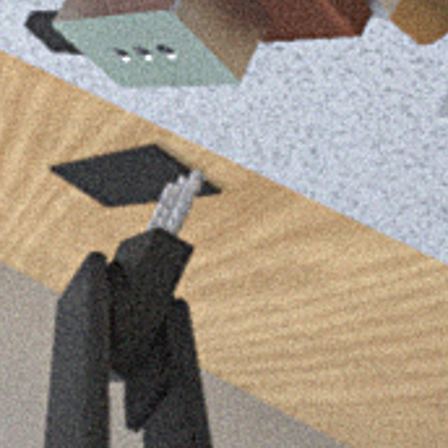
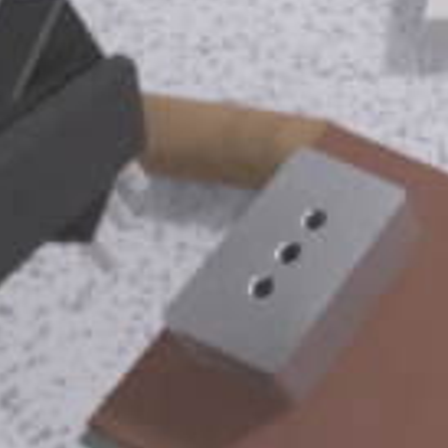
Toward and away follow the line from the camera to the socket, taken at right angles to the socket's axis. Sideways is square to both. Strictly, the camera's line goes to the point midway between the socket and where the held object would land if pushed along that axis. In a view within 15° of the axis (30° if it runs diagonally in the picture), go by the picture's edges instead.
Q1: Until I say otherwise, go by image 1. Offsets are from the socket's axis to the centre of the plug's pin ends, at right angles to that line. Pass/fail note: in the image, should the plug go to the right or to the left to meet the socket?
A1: To the left
